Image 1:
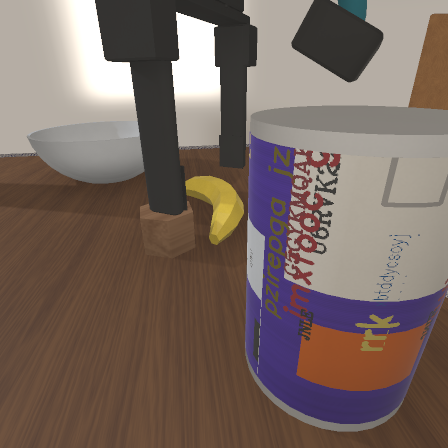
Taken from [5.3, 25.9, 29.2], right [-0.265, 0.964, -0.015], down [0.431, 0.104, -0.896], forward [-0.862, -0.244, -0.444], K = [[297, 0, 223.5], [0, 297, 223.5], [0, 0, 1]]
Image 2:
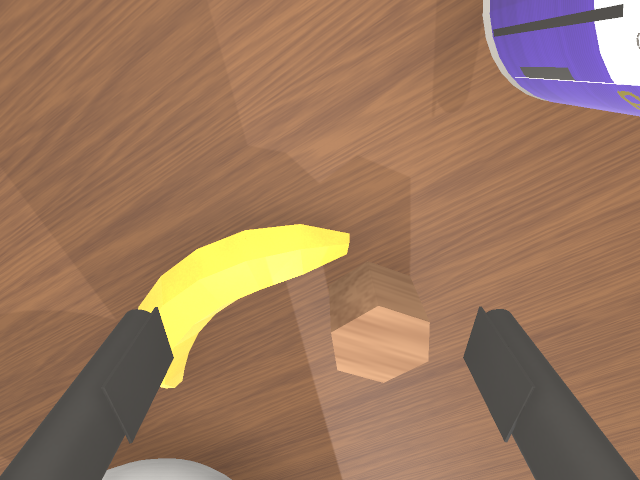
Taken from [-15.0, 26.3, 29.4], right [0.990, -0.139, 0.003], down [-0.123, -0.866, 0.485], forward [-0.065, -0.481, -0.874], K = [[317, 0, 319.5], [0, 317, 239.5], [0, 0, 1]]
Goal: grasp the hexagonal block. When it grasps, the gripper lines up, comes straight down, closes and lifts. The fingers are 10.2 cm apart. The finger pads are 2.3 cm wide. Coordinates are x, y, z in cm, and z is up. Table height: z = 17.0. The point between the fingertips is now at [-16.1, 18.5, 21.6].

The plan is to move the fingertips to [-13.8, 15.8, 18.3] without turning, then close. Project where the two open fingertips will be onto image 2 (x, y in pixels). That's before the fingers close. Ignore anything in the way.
[265, 317] and [485, 317]

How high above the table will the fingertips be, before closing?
1.3 cm

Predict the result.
It's held firmly, and lifts cleanly.
